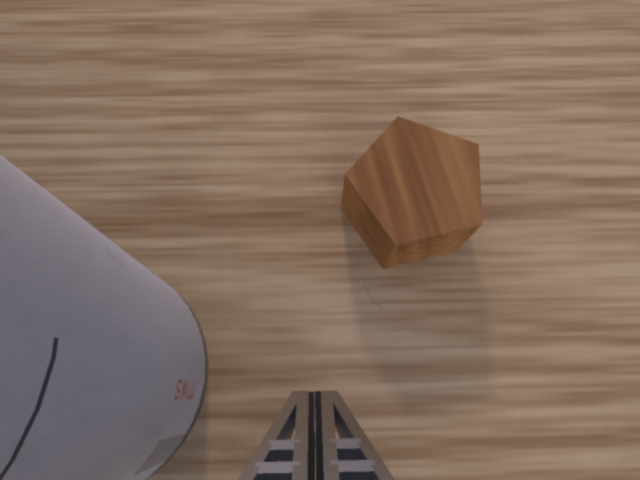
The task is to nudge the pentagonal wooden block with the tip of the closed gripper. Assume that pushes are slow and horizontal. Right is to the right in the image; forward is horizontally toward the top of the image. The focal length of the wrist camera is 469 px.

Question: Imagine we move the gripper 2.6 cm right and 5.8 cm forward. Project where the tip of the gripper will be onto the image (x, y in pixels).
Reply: [398, 199]

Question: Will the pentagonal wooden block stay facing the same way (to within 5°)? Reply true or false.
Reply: true

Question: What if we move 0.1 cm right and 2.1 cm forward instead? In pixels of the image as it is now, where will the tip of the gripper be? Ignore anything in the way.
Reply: [320, 319]

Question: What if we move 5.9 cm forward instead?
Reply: [315, 195]

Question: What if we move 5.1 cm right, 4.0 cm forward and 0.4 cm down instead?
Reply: [483, 259]

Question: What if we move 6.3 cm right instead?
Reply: [547, 397]

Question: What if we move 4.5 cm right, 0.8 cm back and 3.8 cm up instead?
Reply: [554, 441]
